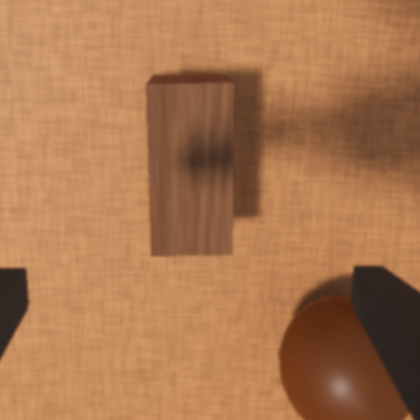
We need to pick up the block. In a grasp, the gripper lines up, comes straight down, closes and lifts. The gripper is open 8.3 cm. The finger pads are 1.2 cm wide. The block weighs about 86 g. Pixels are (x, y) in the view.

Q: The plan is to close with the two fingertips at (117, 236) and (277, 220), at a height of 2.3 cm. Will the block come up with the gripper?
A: Yes.
